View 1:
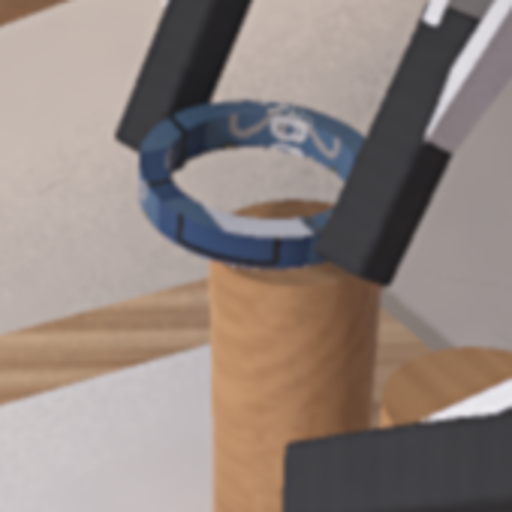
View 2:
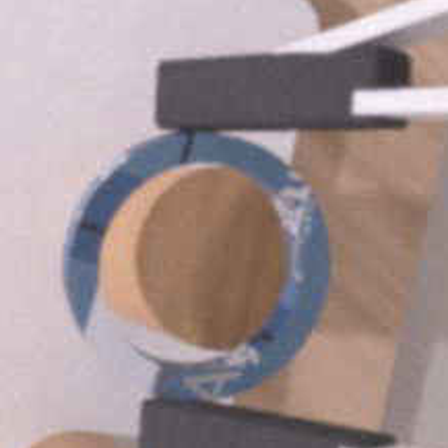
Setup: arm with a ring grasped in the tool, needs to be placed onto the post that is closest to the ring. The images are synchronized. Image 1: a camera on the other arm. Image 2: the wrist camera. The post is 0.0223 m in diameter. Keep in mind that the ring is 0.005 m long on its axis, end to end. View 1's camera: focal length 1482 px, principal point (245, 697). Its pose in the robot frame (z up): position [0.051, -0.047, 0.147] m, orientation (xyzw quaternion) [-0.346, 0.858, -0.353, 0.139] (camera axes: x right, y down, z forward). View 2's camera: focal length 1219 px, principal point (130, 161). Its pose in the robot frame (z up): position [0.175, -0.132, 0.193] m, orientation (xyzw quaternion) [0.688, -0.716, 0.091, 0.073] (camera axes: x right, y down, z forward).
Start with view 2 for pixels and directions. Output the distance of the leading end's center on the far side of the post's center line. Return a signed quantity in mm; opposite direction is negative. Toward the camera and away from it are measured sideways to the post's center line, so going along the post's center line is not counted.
-6.5
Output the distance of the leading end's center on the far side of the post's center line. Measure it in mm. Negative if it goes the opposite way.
-6.5
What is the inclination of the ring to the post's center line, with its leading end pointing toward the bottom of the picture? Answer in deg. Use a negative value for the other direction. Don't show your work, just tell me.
-6
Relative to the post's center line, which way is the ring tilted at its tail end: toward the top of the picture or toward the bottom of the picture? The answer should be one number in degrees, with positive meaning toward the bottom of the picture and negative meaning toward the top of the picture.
6
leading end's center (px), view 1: (260, 199)
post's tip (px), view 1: (297, 241)
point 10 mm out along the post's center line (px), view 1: (299, 165)
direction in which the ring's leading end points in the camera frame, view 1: [-0.07, 0.63, 0.77]
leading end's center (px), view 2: (191, 261)
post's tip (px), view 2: (225, 258)
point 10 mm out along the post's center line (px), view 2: (253, 262)
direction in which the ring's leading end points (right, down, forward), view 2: [-0.22, -0.08, 0.97]
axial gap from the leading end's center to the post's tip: 7.9 mm
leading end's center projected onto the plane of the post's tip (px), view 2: (173, 258)
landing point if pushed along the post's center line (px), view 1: (259, 258)
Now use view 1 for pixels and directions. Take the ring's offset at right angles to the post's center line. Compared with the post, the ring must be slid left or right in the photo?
Right
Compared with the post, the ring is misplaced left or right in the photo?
Left
